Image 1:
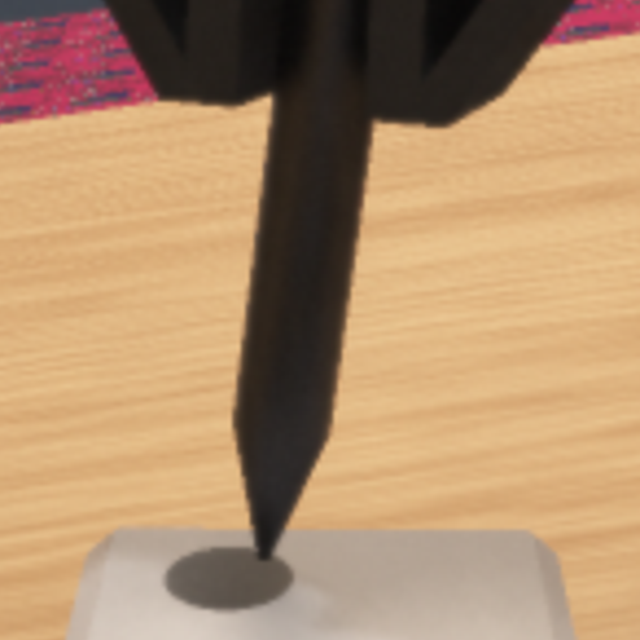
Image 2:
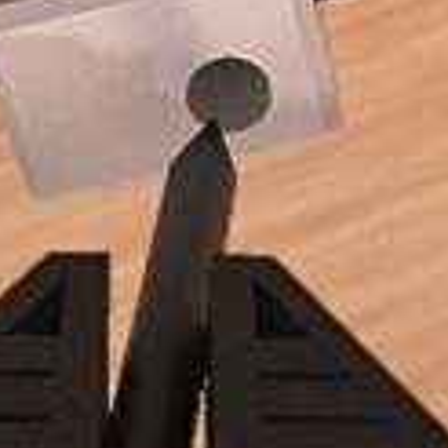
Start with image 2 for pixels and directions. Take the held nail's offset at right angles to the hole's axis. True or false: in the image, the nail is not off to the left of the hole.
False
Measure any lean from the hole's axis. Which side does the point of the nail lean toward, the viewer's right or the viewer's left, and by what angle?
The viewer's right, 7°
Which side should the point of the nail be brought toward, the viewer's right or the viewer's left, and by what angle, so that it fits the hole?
The viewer's left, 7°
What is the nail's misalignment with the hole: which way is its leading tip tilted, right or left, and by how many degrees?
Right, 7 degrees
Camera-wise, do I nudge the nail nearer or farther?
nearer
